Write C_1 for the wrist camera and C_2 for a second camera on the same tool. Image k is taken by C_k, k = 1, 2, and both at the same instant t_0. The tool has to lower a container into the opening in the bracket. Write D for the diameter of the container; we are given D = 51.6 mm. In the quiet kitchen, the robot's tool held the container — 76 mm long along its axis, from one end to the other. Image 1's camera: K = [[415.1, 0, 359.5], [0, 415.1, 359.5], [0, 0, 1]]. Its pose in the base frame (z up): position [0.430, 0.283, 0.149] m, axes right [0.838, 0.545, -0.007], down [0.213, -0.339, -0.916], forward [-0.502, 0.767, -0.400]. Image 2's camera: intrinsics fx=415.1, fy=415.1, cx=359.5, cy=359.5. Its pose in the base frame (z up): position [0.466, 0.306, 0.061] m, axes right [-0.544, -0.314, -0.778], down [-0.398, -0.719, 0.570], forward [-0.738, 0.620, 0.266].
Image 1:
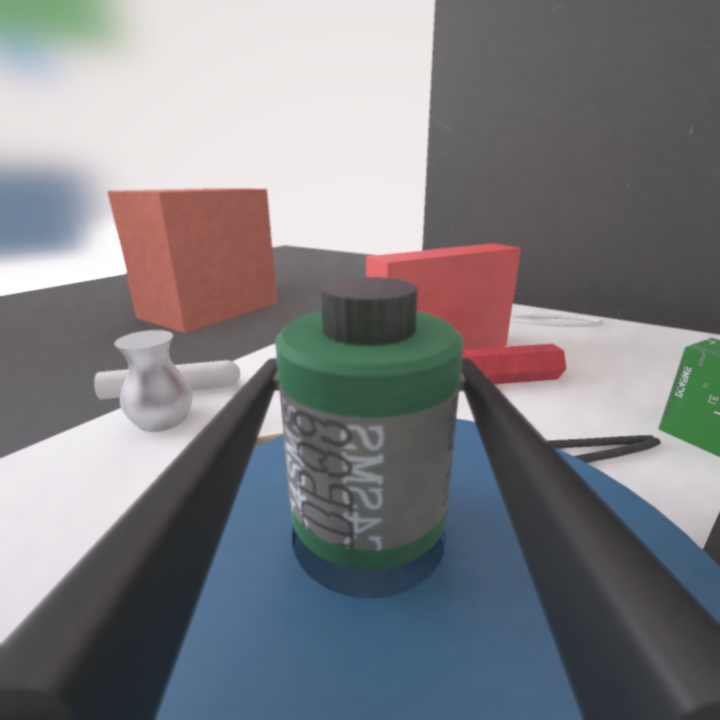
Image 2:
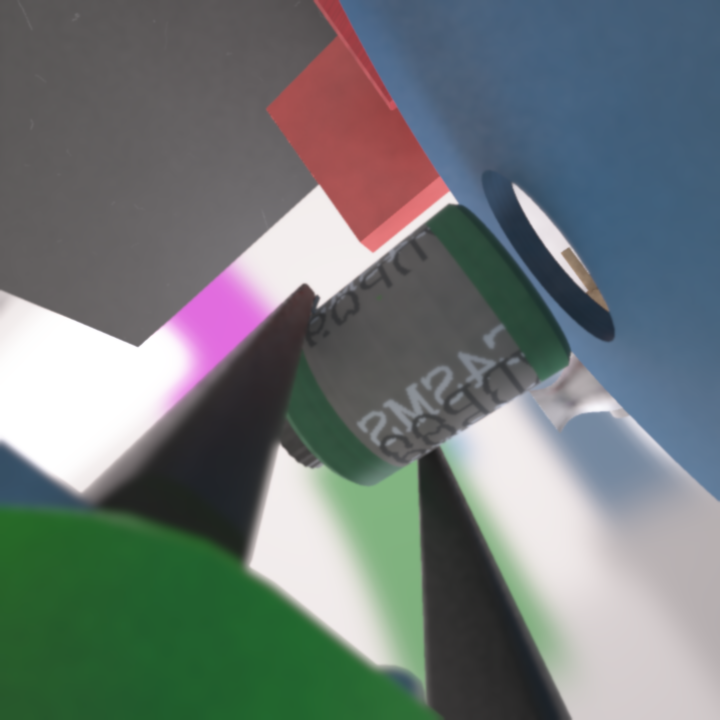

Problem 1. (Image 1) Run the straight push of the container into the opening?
Yes. It's lined up and straight, so push it straight in.
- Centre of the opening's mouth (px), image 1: (368, 528)
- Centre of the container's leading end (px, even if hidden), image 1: (368, 508)
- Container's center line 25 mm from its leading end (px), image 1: (368, 446)
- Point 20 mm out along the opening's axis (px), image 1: (368, 482)
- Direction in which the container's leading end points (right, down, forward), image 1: [0.01, 0.92, 0.40]
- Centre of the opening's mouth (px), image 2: (542, 258)
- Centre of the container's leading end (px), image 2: (512, 280)
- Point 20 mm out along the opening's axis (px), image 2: (476, 305)
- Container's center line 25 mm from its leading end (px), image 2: (433, 335)
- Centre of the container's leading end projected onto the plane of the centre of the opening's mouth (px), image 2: (543, 258)
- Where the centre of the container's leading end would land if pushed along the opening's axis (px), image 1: (368, 528)
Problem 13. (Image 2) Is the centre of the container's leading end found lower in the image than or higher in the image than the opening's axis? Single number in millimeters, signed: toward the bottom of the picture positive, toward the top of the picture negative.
0.1
